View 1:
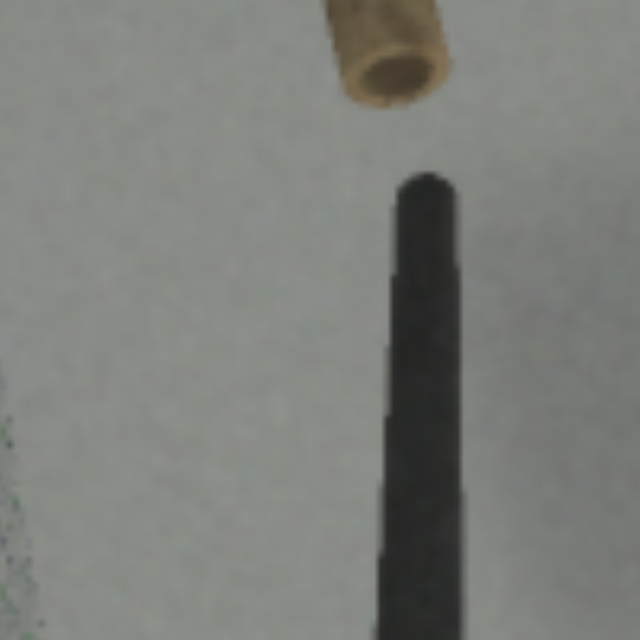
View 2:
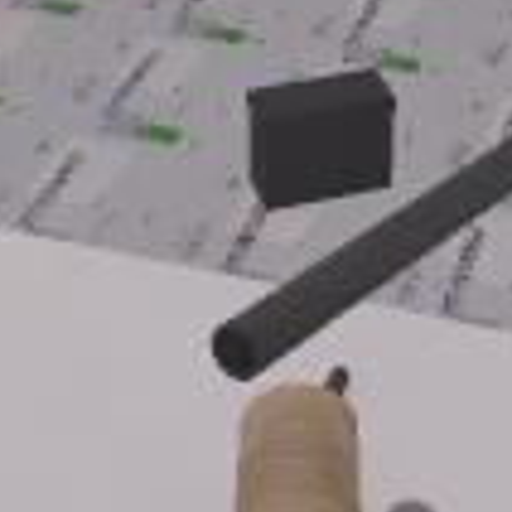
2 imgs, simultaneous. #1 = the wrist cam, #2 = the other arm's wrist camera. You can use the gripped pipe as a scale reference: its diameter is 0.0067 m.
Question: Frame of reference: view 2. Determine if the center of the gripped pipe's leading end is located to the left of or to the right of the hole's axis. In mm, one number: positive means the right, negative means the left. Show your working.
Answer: Tip at (235, 352), hole at (299, 428)
Gap along the axis ≈ 11.6 mm
Pushed straight in, it lands at (230, 426)
Its miss has a component of 69.1 px to the left
Scale that way ≈ 10.1 px/mm
Offset = 69.1 / 10.1 = 6.8 mm
So: -6.8
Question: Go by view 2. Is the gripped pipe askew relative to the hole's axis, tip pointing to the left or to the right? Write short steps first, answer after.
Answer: Tip at (235, 352)
50 mm back along its center line: (460, 199)
If it were straight, that would be at (253, 121)
The difference has a component of 208.9 px to the right
At about 7.42 px/mm, that's 208.9 / 7.42 = 28.2 mm
Its rear end leans asin(28.2 / 50) = 34° that way, so its tip points to the left
So: Left
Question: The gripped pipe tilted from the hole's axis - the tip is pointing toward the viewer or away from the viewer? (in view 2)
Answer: Toward
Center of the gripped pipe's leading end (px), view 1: (426, 201)
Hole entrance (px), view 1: (396, 76)
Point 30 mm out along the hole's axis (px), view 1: (456, 327)
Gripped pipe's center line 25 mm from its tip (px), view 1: (424, 323)
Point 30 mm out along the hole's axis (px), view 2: (301, 255)
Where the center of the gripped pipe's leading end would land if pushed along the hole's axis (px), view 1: (405, 109)
